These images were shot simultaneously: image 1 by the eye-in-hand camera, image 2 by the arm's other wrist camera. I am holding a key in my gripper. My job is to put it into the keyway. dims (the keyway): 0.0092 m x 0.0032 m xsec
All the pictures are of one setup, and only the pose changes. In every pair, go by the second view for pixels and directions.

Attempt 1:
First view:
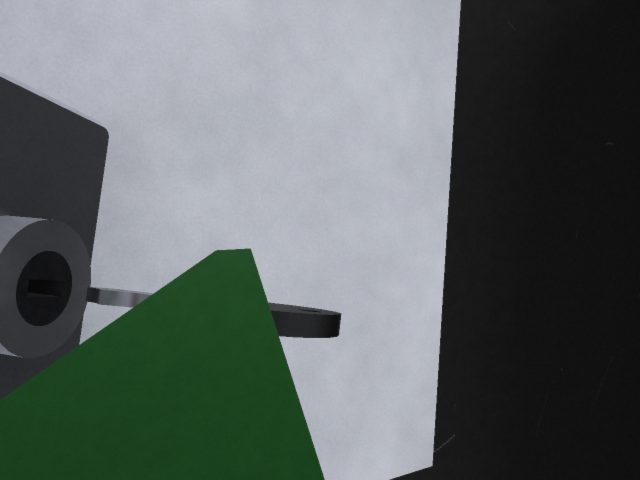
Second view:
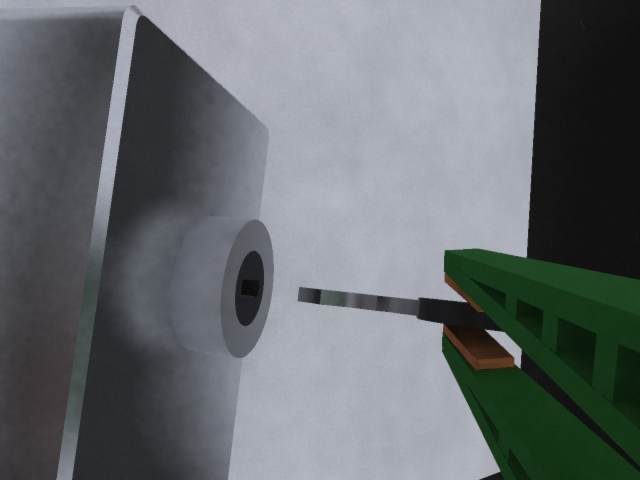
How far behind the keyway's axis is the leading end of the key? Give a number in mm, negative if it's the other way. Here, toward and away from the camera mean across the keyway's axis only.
0.2
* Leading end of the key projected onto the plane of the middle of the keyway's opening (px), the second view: [250, 288]

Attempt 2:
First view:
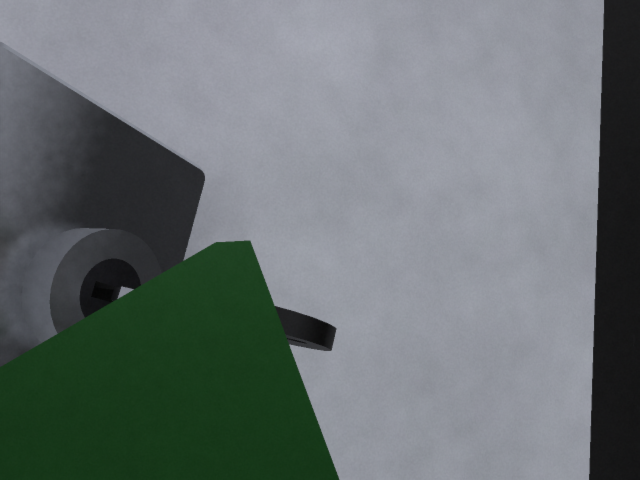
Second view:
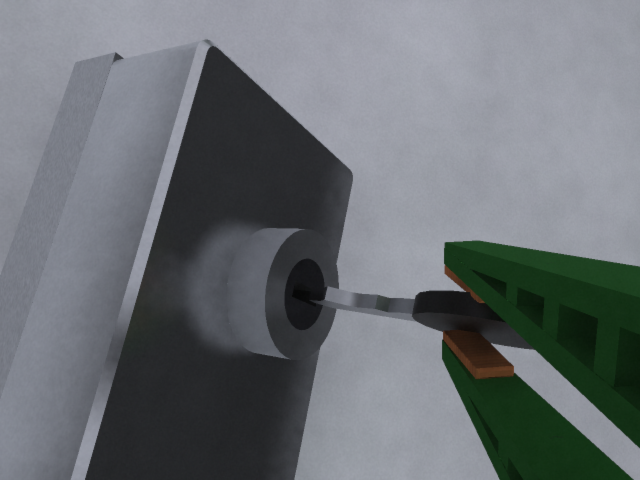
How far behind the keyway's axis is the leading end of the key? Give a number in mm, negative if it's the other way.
-0.2
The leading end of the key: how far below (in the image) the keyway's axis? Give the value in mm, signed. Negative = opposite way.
0.0
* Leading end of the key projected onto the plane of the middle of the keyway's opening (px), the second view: [305, 294]

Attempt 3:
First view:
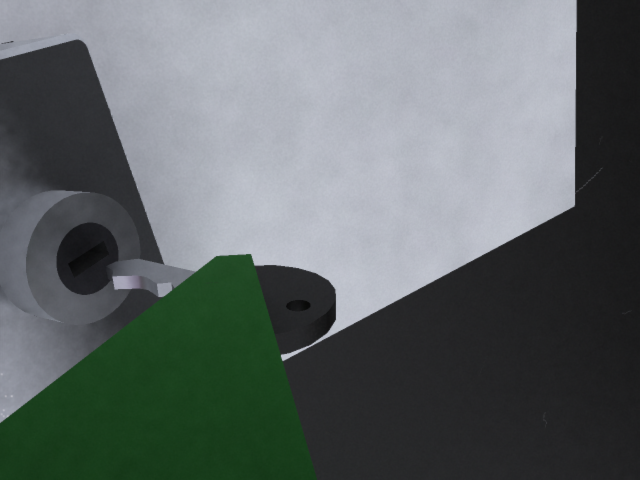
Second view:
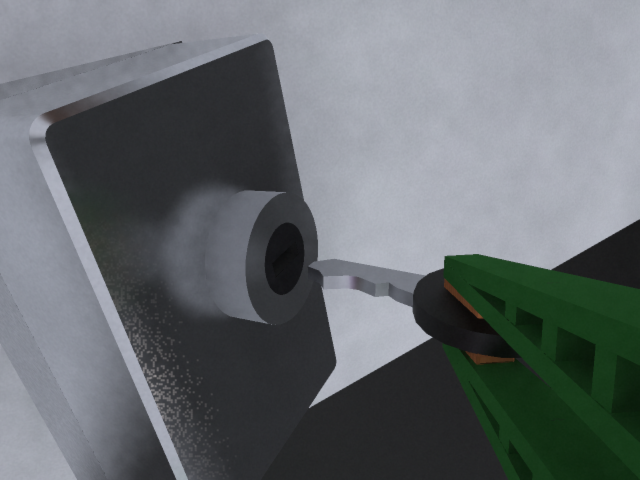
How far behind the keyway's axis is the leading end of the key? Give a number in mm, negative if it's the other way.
1.4
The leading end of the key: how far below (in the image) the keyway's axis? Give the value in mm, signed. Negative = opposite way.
1.6
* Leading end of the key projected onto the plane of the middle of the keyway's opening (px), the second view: [288, 267]

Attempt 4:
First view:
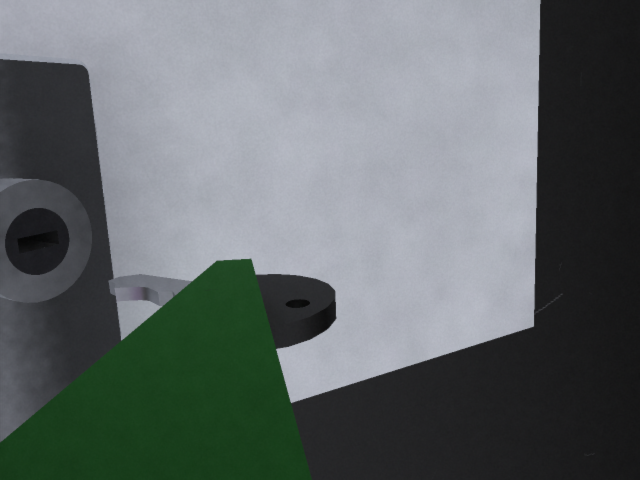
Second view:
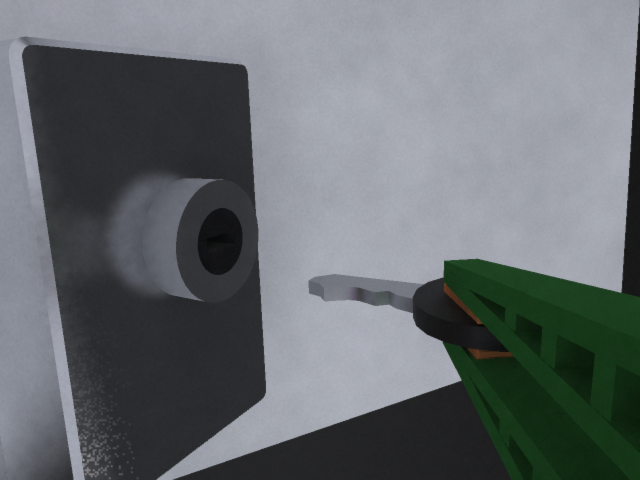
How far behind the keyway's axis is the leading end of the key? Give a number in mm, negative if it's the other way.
3.2
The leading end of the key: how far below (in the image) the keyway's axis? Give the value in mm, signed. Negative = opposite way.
6.4
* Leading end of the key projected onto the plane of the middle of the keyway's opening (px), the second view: [226, 271]

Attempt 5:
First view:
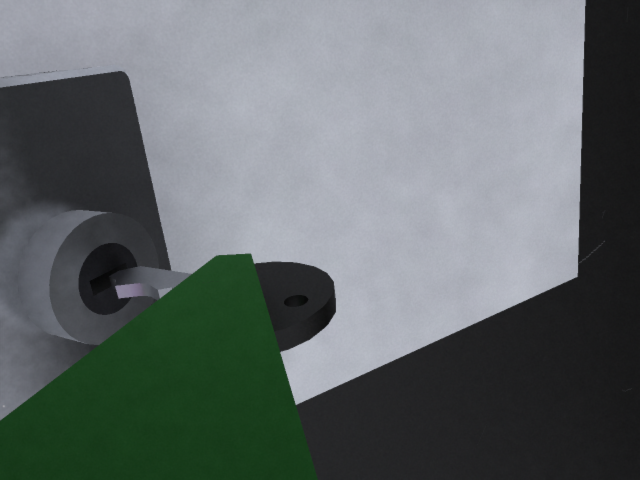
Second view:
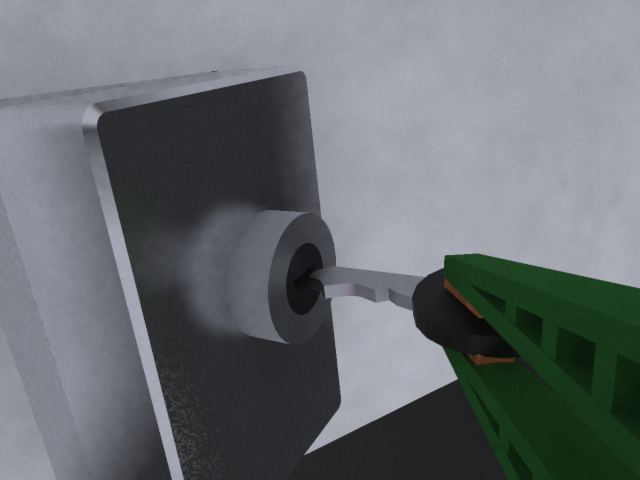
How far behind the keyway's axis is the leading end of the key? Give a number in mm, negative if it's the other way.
0.1
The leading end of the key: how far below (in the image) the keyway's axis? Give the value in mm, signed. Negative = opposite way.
-0.1
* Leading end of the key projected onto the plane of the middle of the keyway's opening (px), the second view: [305, 278]

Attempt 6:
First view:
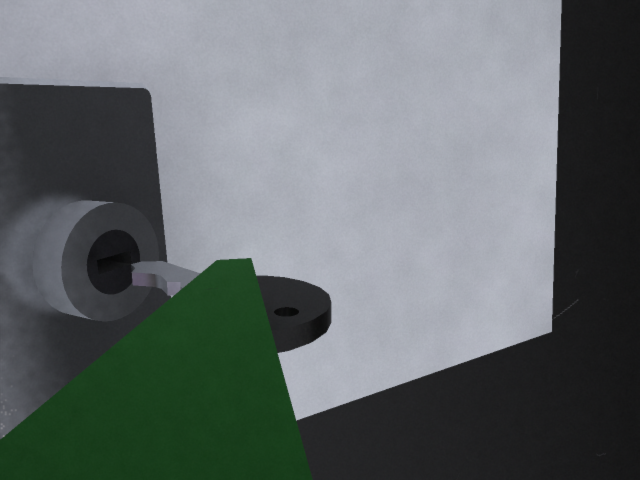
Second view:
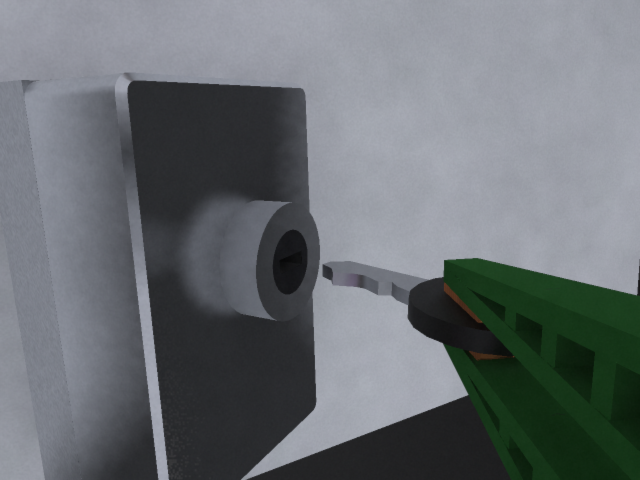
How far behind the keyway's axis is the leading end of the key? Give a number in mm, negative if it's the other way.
-3.6
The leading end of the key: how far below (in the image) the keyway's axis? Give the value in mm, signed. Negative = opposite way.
0.5
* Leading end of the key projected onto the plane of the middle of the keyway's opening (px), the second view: [282, 263]
